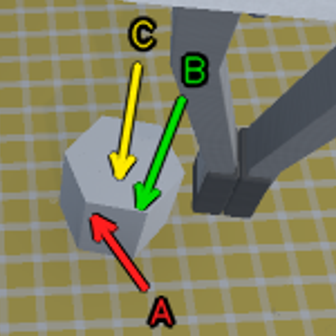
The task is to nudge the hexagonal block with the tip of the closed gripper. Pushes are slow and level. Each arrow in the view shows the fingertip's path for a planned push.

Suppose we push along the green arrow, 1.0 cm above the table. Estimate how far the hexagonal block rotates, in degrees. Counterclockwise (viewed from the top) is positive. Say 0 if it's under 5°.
-18

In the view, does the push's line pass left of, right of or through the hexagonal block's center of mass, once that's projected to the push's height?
Right of it

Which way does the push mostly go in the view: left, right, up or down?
down

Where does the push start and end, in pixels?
From (182, 99) to (141, 205)
